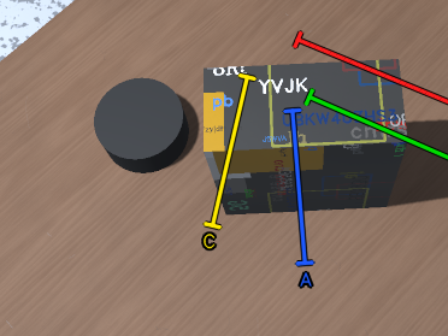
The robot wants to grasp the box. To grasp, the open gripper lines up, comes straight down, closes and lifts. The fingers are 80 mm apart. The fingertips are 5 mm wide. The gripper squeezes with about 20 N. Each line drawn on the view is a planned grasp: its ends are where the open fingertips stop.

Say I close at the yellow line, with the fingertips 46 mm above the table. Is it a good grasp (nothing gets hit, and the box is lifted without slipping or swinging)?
Yes
